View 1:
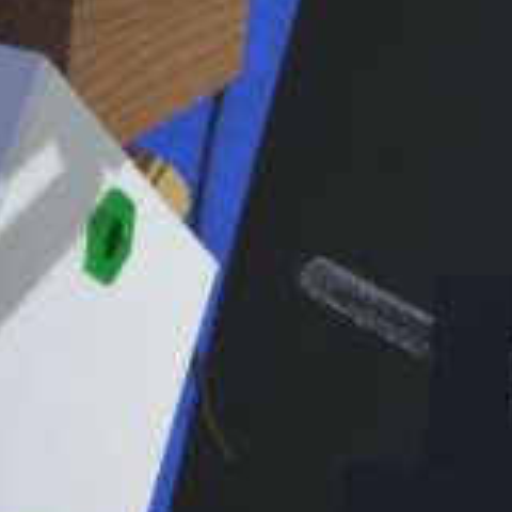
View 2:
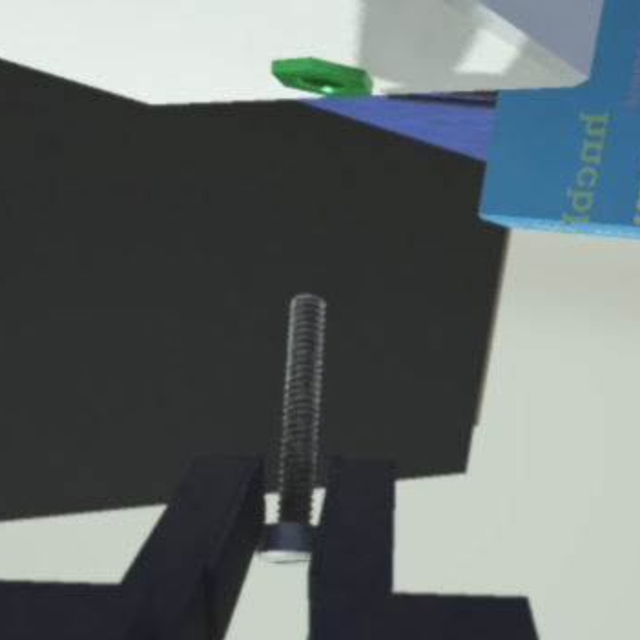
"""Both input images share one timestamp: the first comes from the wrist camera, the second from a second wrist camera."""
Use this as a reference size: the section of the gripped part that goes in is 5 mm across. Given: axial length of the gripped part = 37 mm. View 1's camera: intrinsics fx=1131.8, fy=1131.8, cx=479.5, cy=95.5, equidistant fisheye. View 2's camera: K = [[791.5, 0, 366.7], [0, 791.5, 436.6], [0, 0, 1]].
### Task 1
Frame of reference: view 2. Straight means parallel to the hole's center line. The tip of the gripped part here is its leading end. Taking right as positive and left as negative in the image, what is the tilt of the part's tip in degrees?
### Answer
-3°
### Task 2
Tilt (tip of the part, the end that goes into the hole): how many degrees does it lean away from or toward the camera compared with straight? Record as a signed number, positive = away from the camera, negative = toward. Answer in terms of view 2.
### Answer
29°
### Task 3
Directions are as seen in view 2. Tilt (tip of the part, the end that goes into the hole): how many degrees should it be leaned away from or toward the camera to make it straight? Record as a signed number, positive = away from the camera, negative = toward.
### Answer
-29°
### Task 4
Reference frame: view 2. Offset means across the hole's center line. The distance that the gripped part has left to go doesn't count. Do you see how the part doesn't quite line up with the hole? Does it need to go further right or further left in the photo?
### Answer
It needs to go further left.
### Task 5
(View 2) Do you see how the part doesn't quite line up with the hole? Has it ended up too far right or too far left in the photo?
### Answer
It's ended up too far right.
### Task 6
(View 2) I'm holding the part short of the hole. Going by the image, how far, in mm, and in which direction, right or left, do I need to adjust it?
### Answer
2 mm, left
